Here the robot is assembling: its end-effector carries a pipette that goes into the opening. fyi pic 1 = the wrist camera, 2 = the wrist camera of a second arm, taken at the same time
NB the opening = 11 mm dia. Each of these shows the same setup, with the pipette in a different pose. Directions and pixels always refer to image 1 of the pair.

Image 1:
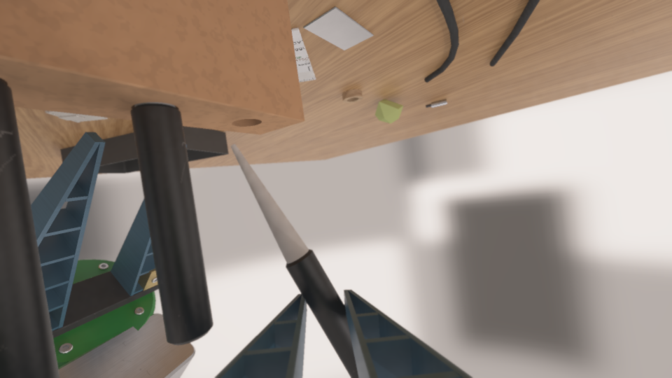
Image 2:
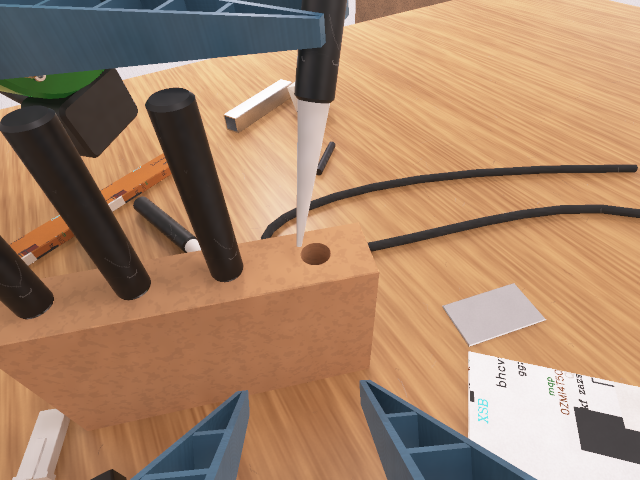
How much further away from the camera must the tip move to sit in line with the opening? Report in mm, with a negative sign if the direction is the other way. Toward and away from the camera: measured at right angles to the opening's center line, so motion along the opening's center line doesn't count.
2.0
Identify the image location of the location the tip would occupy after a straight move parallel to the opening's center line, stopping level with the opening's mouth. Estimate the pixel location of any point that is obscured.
[229, 122]
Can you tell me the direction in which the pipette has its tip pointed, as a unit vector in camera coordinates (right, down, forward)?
[-0.49, -0.87, -0.06]

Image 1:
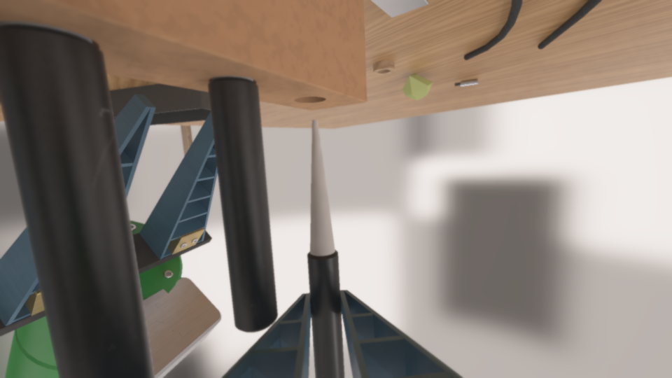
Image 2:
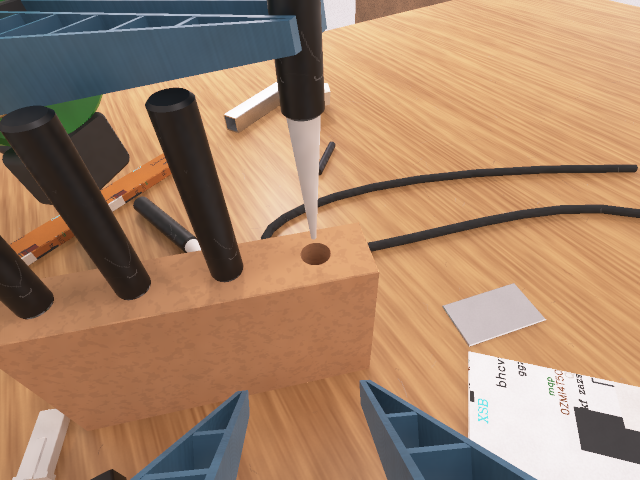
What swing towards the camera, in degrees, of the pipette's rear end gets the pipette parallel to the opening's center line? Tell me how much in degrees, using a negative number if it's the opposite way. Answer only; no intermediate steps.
-0.2
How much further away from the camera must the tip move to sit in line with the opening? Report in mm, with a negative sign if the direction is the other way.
0.9
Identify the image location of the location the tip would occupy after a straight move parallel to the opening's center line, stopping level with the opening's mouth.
[313, 99]
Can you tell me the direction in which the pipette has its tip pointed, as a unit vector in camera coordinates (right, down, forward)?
[-0.05, -0.99, -0.13]

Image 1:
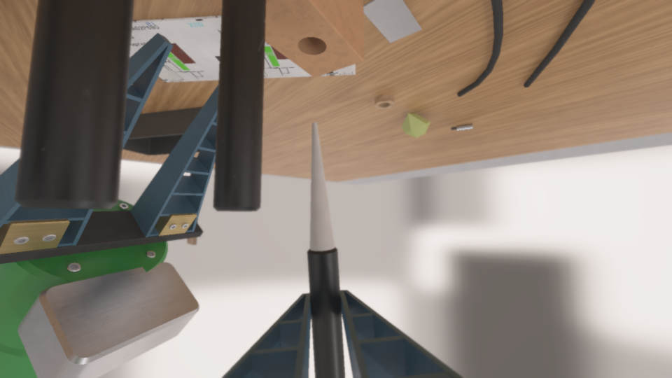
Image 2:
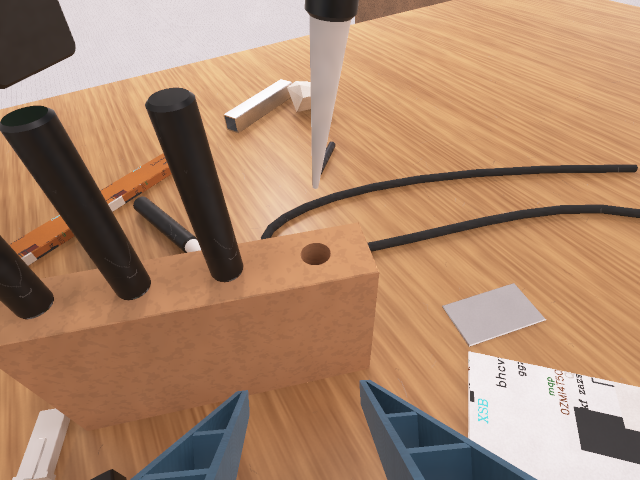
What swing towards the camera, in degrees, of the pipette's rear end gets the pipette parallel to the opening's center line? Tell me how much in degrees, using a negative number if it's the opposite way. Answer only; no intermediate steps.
6.1
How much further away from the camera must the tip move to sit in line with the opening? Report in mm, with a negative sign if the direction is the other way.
-1.1
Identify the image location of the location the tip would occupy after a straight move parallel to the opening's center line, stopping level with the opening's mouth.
[315, 48]
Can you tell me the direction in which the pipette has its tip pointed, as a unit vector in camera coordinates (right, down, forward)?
[-0.06, -1.00, -0.01]

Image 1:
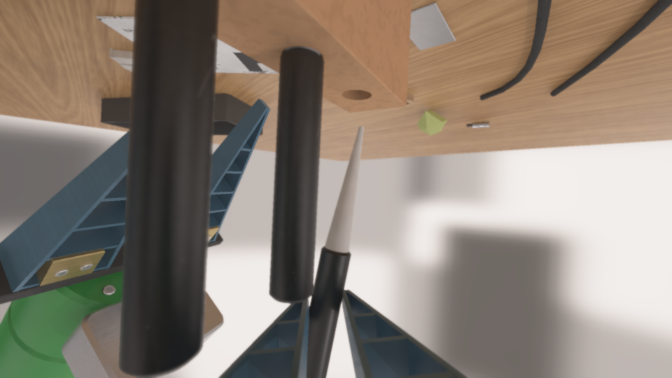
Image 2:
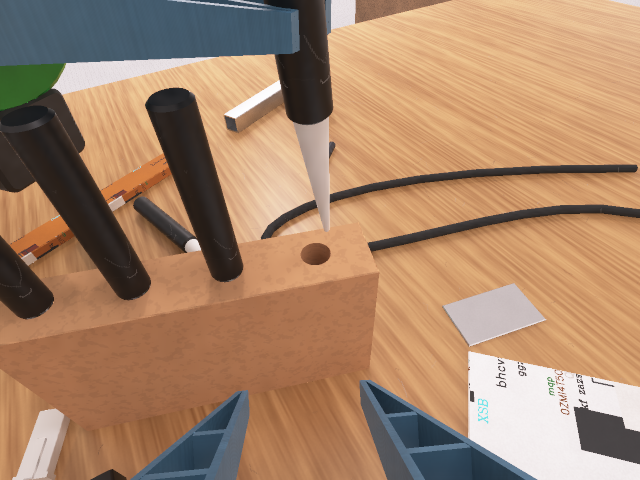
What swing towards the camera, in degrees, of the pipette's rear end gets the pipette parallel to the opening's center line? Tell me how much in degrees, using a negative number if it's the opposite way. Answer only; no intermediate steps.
-1.1
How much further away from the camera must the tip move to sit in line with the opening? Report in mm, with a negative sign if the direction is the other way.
-3.9
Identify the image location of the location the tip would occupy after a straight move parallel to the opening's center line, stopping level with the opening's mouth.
[362, 98]
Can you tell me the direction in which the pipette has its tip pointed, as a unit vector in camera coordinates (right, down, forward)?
[0.20, -0.98, 0.00]

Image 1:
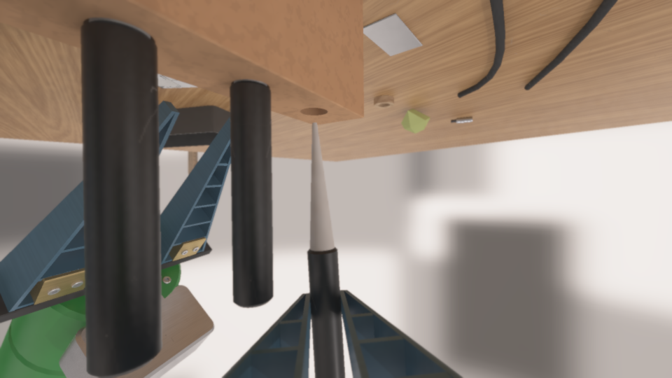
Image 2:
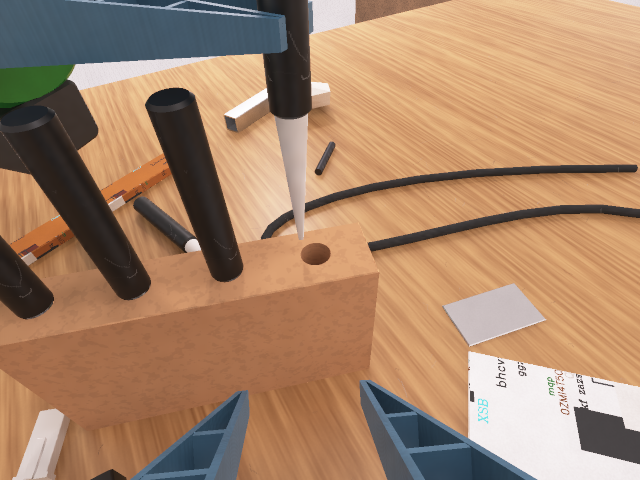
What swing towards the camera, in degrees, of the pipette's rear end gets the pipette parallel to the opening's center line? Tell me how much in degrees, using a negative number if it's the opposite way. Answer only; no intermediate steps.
0.0
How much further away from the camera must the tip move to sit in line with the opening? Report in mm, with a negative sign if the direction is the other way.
5.5
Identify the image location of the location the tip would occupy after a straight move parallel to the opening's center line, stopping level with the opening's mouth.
[314, 107]
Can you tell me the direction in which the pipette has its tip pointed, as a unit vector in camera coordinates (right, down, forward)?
[-0.06, -1.00, -0.01]

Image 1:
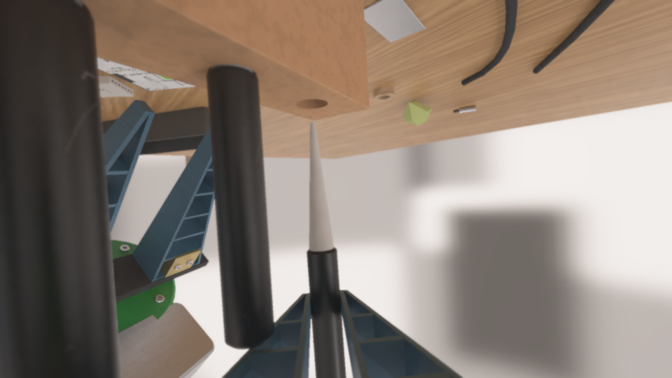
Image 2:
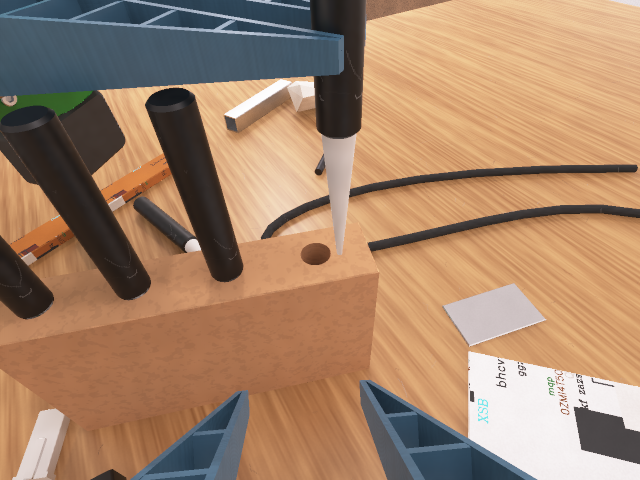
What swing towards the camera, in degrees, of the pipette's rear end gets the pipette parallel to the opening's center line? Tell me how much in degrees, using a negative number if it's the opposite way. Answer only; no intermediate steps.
0.0
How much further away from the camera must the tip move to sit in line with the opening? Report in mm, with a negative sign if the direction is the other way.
-9.5
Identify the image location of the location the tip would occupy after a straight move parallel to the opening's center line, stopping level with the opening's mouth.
[311, 111]
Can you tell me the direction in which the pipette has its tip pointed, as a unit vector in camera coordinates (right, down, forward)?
[-0.07, -1.00, -0.02]
